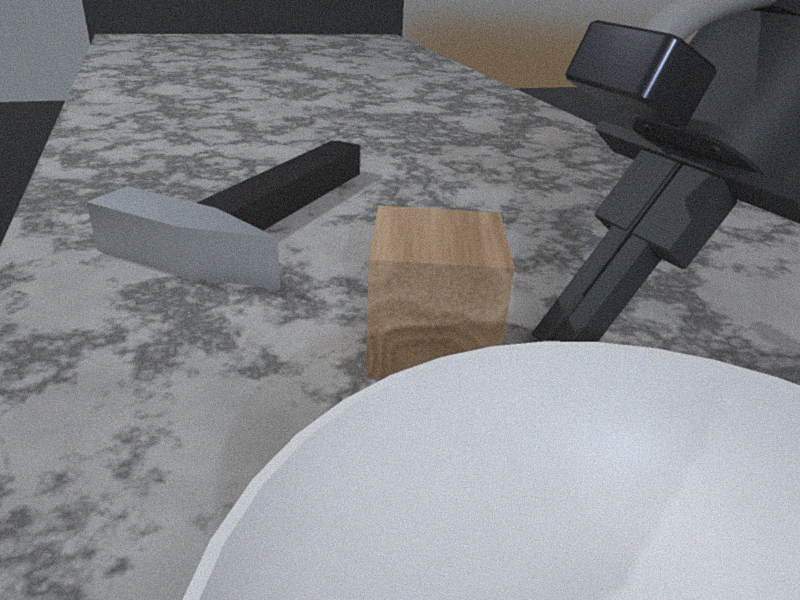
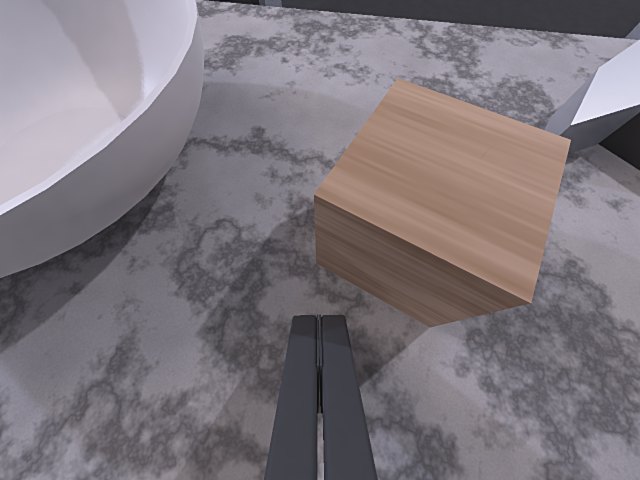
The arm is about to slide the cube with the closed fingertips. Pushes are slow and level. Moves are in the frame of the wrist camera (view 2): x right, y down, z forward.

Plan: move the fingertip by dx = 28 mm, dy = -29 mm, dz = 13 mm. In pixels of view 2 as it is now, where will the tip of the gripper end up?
[379, 260]

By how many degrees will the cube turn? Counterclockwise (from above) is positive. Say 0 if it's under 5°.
0

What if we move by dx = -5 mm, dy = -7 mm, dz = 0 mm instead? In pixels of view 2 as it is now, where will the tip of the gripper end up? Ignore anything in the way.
[306, 316]

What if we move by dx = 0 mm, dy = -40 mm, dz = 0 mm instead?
[319, 234]
